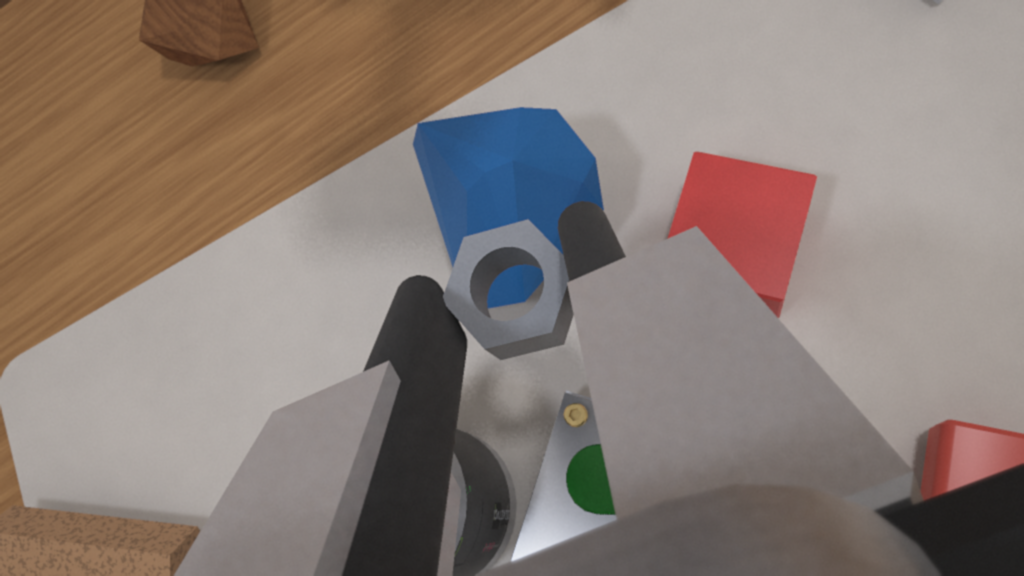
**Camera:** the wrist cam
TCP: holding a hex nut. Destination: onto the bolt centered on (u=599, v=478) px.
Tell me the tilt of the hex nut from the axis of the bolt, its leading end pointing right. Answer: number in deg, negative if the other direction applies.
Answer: 0
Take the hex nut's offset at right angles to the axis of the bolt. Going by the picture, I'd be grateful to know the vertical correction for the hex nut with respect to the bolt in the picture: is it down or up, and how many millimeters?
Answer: Down, 40 mm
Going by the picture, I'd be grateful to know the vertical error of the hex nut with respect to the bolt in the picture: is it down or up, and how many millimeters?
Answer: Up, 40 mm
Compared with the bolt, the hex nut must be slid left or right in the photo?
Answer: Right
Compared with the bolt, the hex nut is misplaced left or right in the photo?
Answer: Left
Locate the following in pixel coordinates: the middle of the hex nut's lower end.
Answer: (521, 299)
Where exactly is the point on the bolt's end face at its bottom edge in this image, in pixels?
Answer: (600, 512)
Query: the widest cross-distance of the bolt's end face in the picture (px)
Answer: 66
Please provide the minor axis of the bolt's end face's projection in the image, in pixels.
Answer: 64
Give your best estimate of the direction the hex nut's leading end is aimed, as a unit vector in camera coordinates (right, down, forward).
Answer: [0.25, 0.26, 0.93]
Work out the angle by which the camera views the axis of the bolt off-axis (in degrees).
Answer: 9
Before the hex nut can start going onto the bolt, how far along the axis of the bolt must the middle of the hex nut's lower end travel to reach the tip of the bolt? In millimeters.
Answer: Unclear when looking along the axis: about 8 to 28 mm. A side view would help.
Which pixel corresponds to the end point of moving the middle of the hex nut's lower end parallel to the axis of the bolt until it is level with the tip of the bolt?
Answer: (532, 310)
